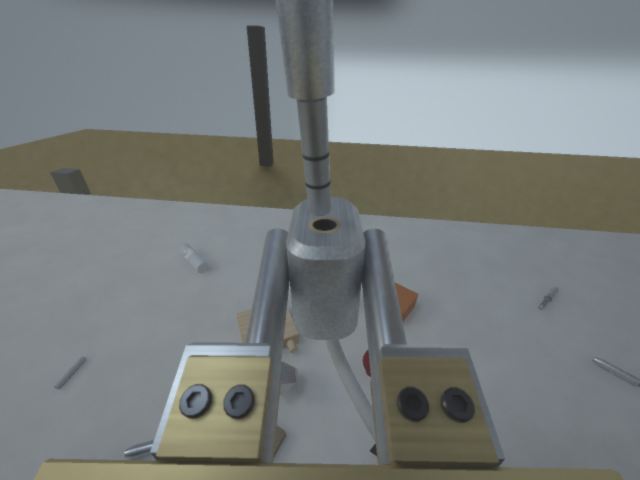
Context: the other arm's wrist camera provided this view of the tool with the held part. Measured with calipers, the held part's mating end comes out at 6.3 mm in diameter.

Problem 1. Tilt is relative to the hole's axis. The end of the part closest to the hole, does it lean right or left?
It leans right.
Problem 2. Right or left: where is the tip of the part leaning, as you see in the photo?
right
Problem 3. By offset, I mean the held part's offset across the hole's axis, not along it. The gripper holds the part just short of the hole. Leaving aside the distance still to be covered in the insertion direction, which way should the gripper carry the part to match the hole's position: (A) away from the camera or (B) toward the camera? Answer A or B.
B
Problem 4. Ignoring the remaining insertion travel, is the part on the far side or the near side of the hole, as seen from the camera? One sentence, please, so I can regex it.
It is on the far side.
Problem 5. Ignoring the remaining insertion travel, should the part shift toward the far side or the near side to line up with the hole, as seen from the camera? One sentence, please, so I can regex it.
It should shift toward the near side.
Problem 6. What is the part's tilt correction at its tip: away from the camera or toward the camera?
The tip needs 10° toward the camera.
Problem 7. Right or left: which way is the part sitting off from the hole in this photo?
left
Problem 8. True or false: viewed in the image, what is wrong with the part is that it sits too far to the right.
False
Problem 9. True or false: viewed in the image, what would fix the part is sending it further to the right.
True
